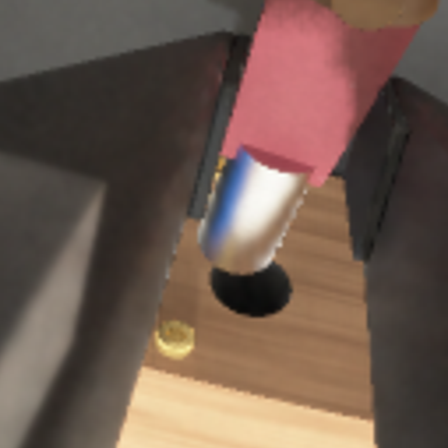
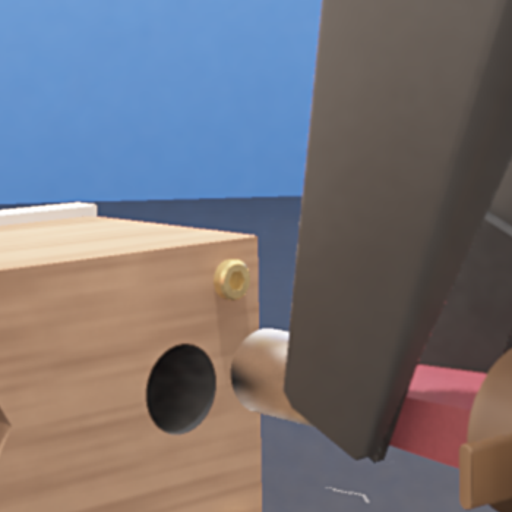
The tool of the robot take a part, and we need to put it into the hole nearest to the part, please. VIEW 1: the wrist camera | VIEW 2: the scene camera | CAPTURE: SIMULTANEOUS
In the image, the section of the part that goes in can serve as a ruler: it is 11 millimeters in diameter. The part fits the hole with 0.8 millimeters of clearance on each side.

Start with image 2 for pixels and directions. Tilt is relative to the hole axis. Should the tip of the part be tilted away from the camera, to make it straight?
No

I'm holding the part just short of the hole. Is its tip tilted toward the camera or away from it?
Away from the camera.

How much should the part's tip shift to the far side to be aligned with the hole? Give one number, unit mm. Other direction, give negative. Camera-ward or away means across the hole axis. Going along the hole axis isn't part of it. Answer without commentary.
-2.8

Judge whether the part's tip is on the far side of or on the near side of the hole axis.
far side
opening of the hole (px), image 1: [251, 283]
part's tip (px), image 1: [234, 243]
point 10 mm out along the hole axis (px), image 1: [265, 239]
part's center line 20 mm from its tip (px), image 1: [279, 143]
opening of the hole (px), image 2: [181, 389]
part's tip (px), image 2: [262, 370]
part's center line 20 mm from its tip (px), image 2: [363, 392]
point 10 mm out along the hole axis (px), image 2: [230, 401]
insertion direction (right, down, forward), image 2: [-0.67, -0.11, 0.73]
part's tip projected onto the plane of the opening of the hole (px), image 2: [204, 357]
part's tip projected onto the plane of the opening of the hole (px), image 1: [219, 295]

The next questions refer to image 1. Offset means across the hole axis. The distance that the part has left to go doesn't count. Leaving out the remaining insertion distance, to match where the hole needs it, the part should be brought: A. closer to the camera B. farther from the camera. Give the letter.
B
